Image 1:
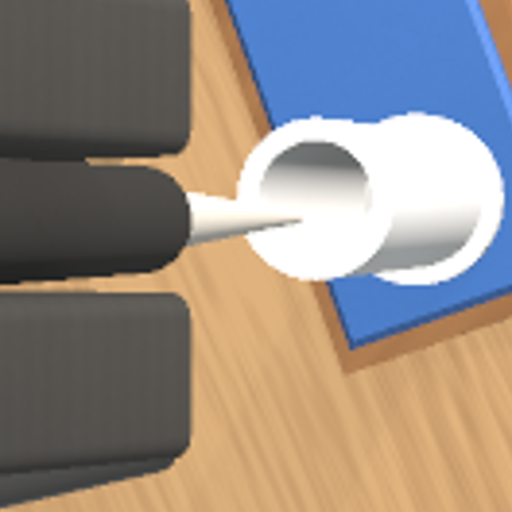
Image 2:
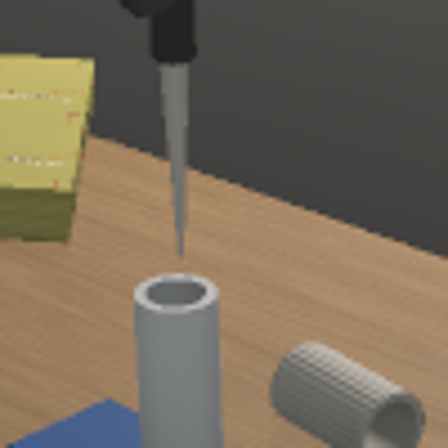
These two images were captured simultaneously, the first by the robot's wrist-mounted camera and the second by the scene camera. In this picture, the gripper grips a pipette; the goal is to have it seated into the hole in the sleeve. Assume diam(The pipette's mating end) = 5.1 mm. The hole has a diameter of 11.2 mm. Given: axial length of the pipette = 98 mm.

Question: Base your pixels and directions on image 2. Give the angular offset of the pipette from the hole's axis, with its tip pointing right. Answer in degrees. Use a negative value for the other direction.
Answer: 0
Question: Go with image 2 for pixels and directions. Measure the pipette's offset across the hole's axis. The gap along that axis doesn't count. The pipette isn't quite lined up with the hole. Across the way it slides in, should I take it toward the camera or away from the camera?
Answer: away
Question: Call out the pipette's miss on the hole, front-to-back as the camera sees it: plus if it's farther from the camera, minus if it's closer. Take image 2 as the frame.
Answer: -1 mm
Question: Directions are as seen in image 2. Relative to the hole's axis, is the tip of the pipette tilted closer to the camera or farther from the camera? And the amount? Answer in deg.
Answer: 0°
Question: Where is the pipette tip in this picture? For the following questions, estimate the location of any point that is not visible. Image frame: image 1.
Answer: (297,217)
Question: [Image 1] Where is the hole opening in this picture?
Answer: (314,199)
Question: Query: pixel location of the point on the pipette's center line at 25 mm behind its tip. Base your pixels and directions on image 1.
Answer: (205,218)
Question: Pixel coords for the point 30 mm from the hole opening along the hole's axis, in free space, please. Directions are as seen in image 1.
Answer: (207,198)
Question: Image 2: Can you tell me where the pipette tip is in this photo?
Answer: (181,256)
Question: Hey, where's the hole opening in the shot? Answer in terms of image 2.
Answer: (175,292)
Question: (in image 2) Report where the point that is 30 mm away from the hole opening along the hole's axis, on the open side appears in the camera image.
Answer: (169,141)
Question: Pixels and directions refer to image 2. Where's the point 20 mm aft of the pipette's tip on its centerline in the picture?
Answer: (177,155)
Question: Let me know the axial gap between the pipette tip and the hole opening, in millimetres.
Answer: 8
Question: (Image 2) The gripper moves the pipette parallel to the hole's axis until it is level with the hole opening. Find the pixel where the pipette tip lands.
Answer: (182,295)
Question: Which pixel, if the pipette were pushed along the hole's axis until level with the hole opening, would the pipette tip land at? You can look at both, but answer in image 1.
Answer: (322,217)
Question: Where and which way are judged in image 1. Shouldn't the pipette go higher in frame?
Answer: Yes
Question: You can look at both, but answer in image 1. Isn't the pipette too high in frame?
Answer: No
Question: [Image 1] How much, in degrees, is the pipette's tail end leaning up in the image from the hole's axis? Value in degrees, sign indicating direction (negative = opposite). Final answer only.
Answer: 0
